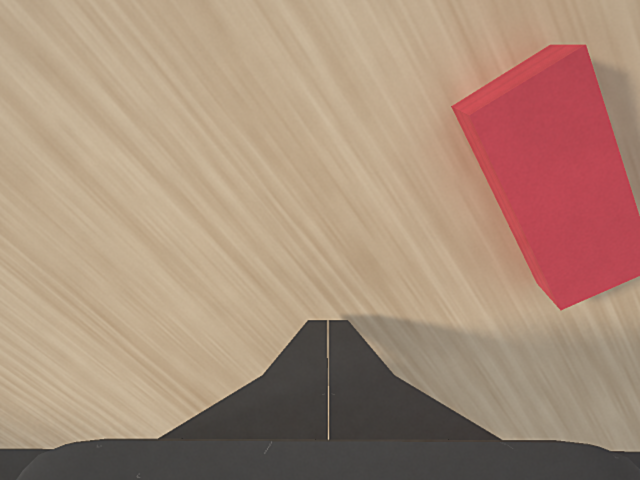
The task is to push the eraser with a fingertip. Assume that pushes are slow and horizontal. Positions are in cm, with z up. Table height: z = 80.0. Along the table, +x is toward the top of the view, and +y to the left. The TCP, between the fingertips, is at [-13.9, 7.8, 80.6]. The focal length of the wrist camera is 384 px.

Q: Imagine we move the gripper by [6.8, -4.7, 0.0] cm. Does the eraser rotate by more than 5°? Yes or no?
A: Yes

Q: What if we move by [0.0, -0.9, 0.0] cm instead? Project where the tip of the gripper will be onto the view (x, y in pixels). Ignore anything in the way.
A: [360, 325]
